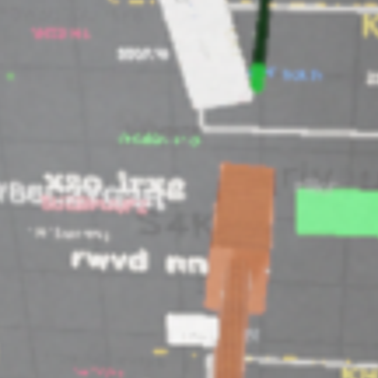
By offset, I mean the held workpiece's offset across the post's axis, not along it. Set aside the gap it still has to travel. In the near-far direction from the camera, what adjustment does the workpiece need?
Move it nearer the camera.
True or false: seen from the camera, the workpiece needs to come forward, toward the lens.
True
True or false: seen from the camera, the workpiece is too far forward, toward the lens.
False
